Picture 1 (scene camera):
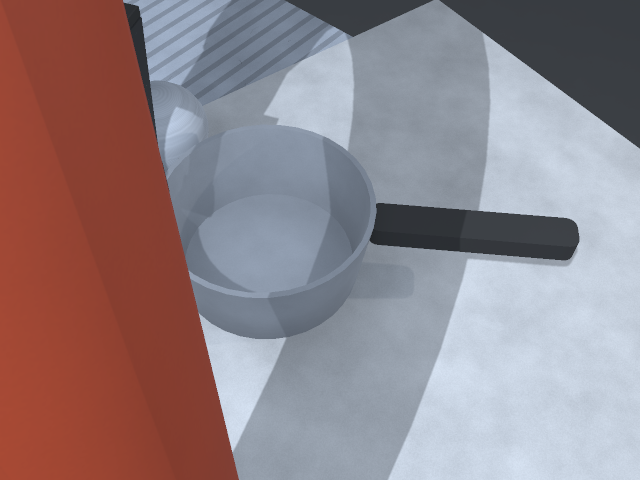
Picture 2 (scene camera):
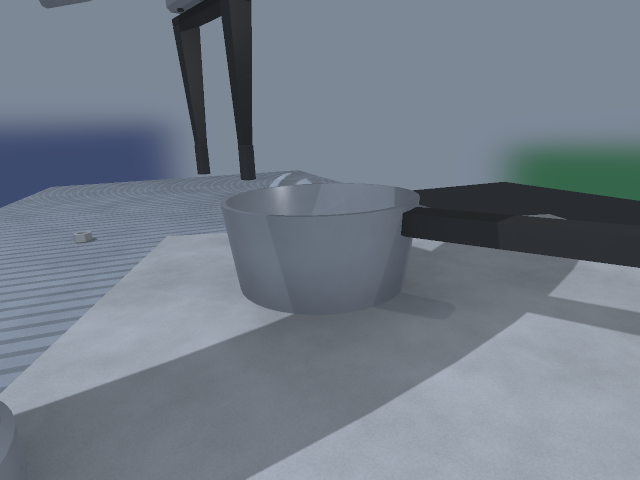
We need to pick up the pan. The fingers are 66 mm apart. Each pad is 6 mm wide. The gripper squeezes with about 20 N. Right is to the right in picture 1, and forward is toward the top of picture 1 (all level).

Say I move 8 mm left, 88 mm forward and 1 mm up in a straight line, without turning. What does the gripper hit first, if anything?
Nothing
